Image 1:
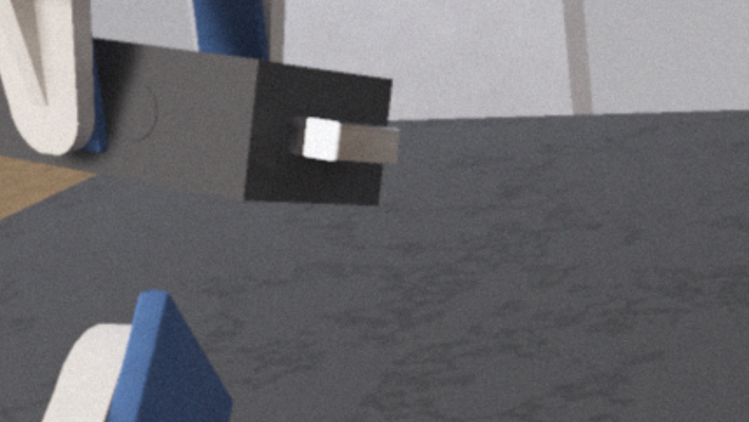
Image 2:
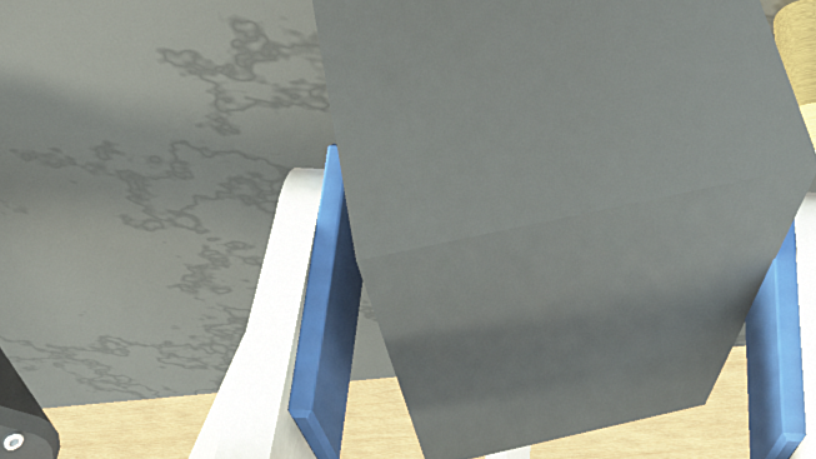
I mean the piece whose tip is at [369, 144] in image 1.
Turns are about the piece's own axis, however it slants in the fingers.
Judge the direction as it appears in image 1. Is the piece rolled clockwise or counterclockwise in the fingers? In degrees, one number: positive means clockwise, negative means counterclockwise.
16
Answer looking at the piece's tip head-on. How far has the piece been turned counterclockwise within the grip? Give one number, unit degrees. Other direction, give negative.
-16
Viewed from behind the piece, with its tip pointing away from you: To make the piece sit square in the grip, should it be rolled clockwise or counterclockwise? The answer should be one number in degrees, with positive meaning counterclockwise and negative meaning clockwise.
-16
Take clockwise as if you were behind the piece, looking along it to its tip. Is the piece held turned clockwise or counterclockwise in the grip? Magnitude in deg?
16° counterclockwise
